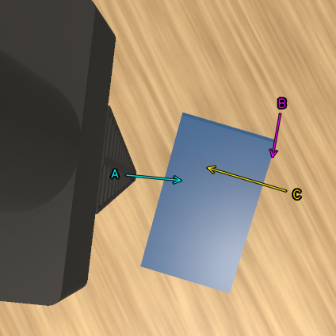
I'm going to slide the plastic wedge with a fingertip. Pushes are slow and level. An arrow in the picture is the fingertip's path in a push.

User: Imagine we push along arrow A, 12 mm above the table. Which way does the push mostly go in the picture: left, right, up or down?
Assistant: right

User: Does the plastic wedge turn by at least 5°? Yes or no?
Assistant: No
